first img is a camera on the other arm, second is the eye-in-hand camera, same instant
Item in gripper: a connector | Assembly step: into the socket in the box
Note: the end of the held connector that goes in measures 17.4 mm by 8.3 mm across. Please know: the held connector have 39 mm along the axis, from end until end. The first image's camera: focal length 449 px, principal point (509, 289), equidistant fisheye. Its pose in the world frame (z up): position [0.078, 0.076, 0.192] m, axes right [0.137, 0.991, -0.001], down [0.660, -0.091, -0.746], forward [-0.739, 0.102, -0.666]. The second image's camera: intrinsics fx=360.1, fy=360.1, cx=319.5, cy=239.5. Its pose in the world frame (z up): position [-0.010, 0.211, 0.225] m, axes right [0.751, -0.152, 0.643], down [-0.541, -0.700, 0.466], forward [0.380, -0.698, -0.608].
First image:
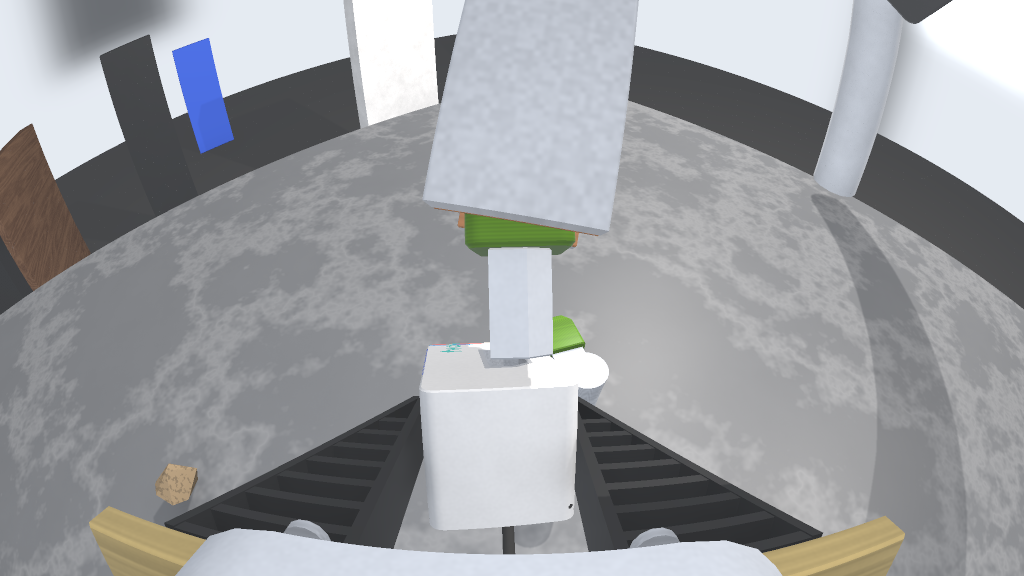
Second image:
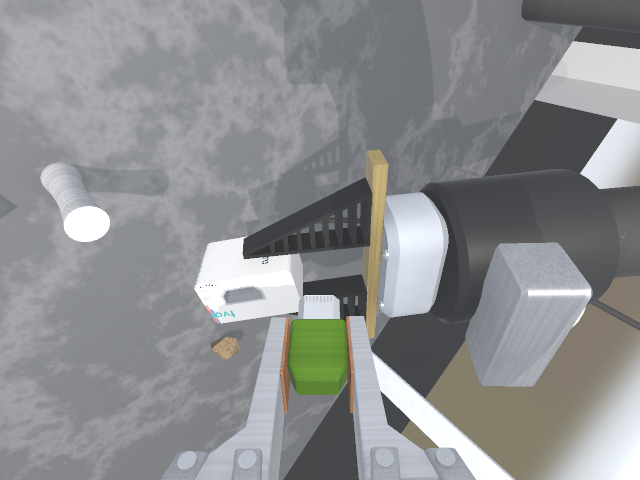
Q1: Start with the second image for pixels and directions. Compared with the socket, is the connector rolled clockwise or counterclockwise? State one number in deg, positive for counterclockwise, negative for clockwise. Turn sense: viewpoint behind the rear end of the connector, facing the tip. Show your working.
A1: Across its tip, its midline runs from (299, 301) to (339, 300)
Matched to the socket, that would run from (299, 303) to (339, 298)
So it's rolled about 10° clockwise
Final answer: -10
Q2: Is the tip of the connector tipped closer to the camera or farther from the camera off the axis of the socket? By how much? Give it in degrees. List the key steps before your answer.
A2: If it were straight, the connector would be seen about 50° from end-on
It's seen about 51° from end-on
Its rear end leans 51 - 50 = 1° farther from the camera, so its tip points closer to the camera
Final answer: Closer, 1°
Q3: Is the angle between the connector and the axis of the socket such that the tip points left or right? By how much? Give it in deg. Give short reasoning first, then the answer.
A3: Tip at (319, 300)
30 mm back along its center line: (317, 364)
If it were straight, that would be at (321, 363)
The difference has a component of 3.8 px left
At about 2.67 px/mm, that's 3.8 / 2.67 = 1.4 mm
Its rear end leans asin(1.4 / 30) = 3° that way, so its tip points right
Final answer: Right, 3°
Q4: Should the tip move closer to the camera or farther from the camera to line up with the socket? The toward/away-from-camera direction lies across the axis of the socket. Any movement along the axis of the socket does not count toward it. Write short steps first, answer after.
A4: The second image: tip at (319, 300), socket at (242, 295)
The first image: tip at (522, 349), socket at (504, 357)
Let g be the gap along the axis, d the offset away from the second image's camera, and s the offset to the right in the second image
s ≈ 34.3 mm
In the second image it looks -1.8 mm out along the axis: 0.76 g + 0.64 d - 0.09 s = -1.8
In the first image it looks 2.7 mm across the axis (right is positive): -0.98 d - 0.18 s = 2.7
Solving: g = 9.3 mm, d = -9.1 mm
Final answer: Farther
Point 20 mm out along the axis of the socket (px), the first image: (503, 269)
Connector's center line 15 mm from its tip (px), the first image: (520, 248)
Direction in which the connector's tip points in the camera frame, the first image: [0.02, 1.00, 0.01]
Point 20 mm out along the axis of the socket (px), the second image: (236, 331)
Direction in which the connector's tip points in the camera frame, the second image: [0.01, -0.66, 0.75]
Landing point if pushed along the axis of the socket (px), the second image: (318, 285)
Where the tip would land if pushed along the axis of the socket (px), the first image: (522, 406)
